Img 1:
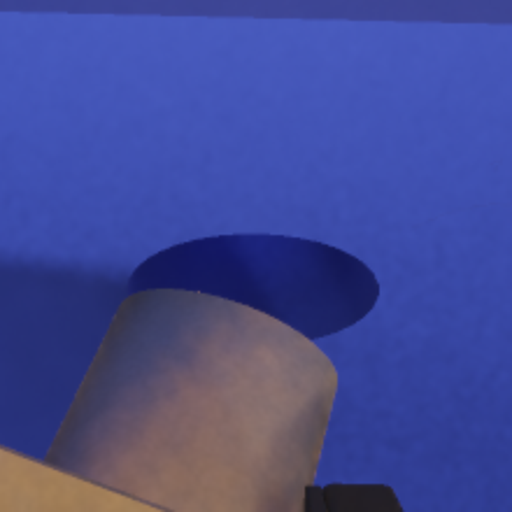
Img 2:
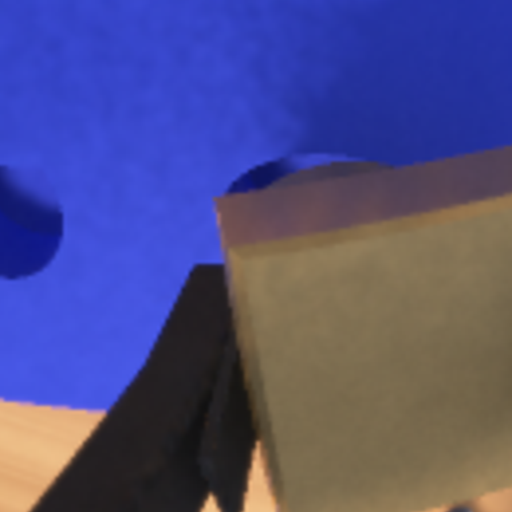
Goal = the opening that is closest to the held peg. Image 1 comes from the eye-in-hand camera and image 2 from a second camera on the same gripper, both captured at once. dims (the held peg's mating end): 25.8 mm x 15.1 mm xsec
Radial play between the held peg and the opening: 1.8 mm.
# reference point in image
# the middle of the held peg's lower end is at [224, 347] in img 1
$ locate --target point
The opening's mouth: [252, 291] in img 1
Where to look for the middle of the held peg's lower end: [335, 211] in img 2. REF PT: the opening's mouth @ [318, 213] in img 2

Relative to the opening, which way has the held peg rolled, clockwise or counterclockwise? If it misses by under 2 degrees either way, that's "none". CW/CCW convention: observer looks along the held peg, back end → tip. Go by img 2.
none
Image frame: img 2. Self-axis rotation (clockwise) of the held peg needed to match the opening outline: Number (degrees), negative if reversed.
0
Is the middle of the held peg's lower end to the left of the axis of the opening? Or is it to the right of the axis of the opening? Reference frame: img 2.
right
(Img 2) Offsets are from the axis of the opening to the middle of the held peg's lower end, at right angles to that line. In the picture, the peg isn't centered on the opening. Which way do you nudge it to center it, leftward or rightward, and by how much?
Leftward, 2 mm
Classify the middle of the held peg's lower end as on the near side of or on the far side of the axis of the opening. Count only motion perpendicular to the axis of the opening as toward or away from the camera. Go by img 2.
near side
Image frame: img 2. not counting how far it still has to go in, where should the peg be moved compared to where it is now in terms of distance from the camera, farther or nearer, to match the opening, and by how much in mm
farther, 4 mm
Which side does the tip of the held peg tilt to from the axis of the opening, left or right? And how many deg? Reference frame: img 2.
19 degrees left
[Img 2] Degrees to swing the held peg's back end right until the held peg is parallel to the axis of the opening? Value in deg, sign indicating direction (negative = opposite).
-19
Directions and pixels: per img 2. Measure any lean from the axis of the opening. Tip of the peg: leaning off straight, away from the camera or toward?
Away
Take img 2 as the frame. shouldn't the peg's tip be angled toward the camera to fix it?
yes
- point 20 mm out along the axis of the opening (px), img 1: [271, 447]
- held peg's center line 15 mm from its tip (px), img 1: [183, 458]
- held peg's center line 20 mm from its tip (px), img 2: [372, 271]
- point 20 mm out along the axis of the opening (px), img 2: [295, 273]
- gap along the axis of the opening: 6 mm
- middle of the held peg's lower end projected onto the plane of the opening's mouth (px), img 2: [340, 196]
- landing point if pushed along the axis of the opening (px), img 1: [220, 306]
